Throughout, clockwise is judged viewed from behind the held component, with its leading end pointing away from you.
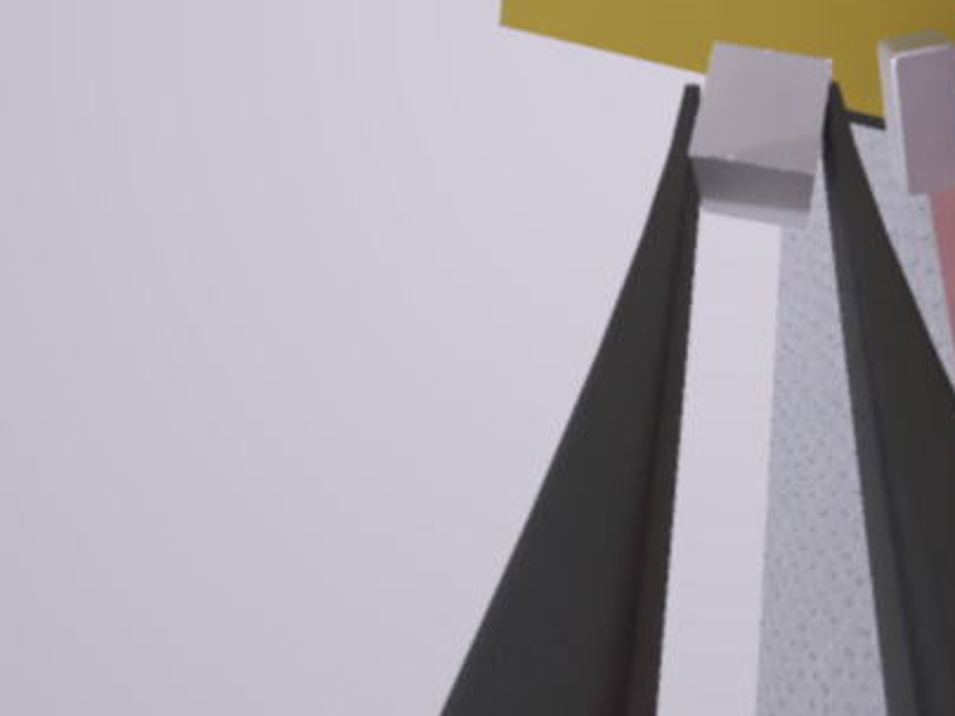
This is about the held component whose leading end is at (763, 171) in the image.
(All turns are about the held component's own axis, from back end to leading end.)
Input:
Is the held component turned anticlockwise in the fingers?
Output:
no

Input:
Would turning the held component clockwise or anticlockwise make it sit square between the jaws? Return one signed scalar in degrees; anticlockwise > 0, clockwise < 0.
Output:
11
